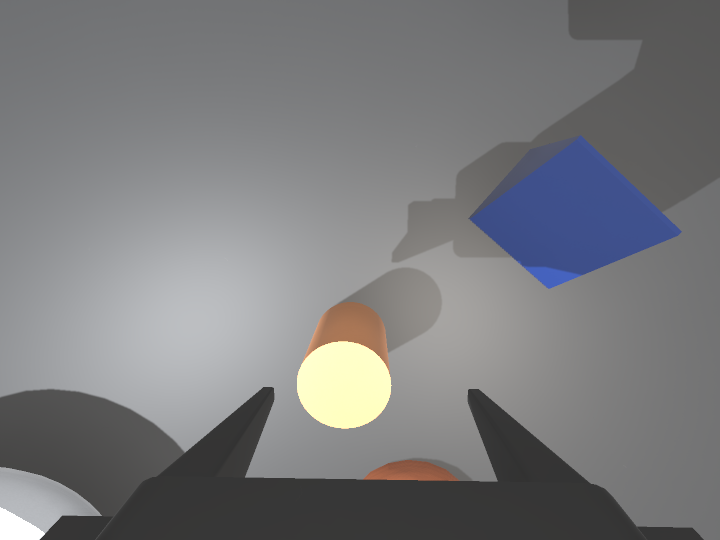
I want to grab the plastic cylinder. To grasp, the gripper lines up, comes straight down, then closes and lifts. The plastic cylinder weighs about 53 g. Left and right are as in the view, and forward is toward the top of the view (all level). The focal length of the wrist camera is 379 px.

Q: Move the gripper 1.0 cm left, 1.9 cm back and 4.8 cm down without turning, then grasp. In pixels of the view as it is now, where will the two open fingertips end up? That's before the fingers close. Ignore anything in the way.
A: [281, 377] and [416, 378]

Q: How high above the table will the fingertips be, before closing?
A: 3.6 cm

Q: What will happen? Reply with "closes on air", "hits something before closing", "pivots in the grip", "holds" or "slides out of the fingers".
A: holds

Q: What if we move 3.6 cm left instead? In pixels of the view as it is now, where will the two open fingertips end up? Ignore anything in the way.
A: [160, 391] and [351, 393]

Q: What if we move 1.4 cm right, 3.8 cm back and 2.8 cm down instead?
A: [329, 444] and [478, 446]

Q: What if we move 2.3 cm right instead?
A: [347, 394] and [543, 396]

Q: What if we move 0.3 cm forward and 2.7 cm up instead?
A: [246, 440] and [496, 443]

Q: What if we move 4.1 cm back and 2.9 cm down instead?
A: [296, 447] and [443, 449]
